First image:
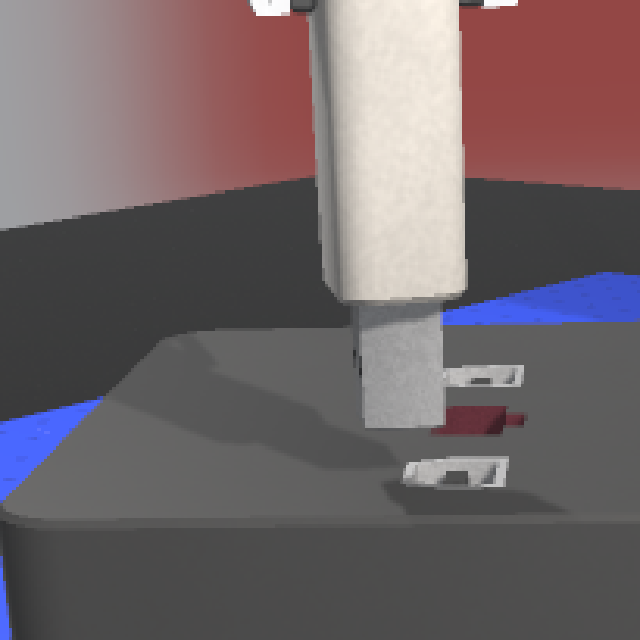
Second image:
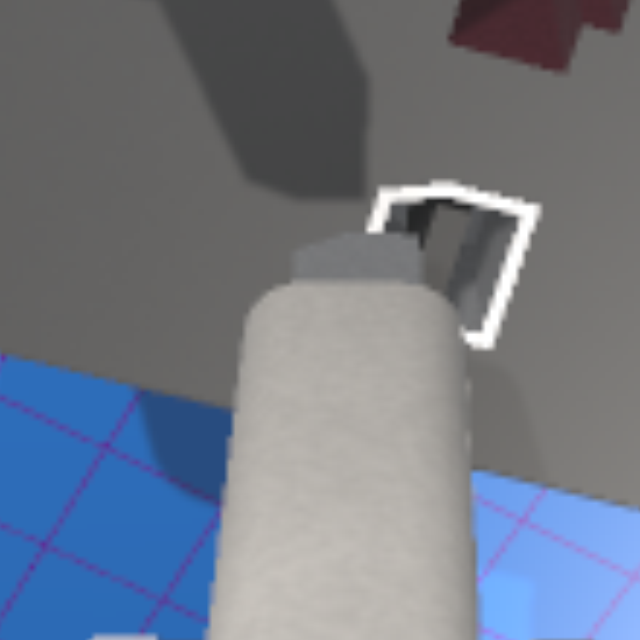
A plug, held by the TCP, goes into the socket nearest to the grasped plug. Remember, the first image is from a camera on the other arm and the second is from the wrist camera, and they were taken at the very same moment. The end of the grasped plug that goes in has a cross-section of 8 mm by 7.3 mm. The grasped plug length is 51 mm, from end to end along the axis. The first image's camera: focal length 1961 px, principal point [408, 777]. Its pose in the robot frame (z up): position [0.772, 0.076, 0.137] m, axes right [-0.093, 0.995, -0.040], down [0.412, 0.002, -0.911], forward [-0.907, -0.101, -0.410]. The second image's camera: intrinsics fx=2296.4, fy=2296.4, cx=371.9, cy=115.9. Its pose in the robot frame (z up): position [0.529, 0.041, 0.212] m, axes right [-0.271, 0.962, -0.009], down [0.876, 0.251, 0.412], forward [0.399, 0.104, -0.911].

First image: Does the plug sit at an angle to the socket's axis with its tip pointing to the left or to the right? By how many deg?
0°

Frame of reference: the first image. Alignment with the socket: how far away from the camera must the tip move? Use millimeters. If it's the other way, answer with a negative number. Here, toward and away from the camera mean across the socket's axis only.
0.3

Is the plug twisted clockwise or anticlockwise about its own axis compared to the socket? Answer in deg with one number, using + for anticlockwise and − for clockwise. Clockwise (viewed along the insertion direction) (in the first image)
15

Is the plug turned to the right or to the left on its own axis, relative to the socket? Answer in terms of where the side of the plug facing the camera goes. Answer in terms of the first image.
Right

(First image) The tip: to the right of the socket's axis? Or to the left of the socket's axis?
Left

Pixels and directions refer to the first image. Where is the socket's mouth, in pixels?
[454, 472]

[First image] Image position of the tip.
[399, 420]

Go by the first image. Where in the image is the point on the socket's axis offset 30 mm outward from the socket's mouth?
[444, 141]

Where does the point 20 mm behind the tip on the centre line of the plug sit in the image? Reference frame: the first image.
[389, 198]

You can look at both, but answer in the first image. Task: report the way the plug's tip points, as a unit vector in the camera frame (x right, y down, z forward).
[0.04, 0.91, 0.41]

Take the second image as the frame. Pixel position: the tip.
[356, 291]

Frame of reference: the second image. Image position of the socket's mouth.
[439, 259]

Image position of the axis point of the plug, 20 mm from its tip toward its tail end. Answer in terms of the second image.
[350, 480]

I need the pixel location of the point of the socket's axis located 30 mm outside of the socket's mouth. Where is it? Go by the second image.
[450, 544]

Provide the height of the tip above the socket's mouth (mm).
5.3

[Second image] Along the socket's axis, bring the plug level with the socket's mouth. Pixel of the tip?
[358, 249]

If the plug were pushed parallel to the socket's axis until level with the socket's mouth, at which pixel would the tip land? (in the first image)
[401, 475]
